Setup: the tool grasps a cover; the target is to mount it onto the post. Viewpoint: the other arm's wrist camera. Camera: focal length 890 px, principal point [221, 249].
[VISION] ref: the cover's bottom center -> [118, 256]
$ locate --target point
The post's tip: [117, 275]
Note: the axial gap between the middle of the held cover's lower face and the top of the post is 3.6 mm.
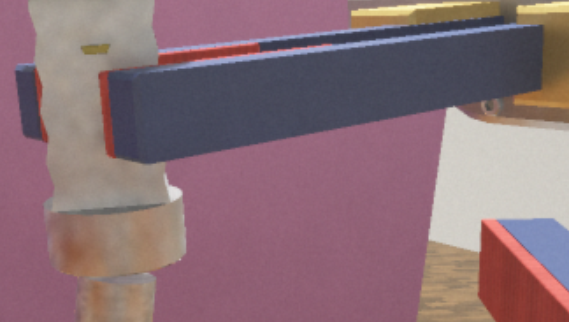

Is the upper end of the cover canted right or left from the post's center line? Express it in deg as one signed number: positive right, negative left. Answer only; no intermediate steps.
-10

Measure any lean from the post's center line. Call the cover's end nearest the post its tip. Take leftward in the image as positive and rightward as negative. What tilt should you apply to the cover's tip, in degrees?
10°

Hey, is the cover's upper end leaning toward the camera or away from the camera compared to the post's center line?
toward

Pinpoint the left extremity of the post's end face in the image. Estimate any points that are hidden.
[78, 272]

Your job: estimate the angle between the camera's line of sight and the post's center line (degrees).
78

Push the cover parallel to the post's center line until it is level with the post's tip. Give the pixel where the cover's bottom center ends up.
[116, 281]

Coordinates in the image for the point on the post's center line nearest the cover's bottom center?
[119, 251]

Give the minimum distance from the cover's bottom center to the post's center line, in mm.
4.2
